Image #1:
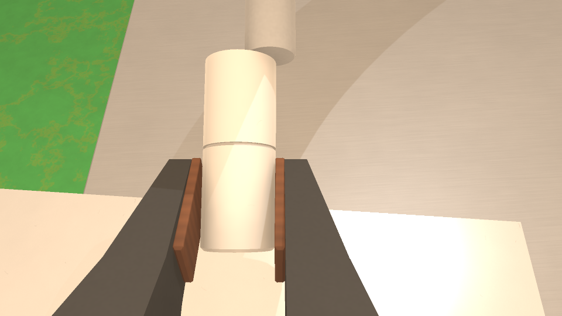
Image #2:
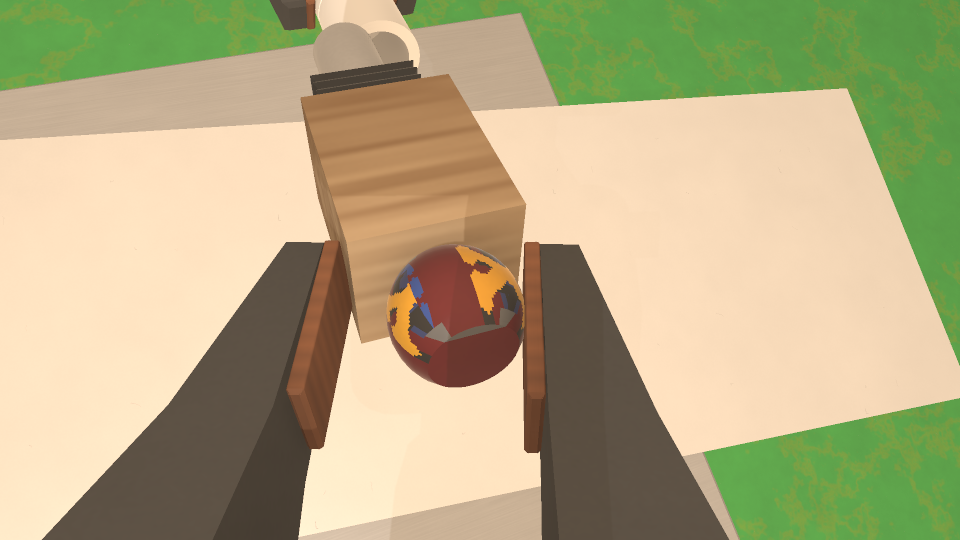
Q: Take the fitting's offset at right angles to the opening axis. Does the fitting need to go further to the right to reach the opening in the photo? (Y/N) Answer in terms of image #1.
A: N

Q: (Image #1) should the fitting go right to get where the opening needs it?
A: no

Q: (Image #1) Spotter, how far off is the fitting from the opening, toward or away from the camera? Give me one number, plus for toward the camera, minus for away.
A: +3.9 mm
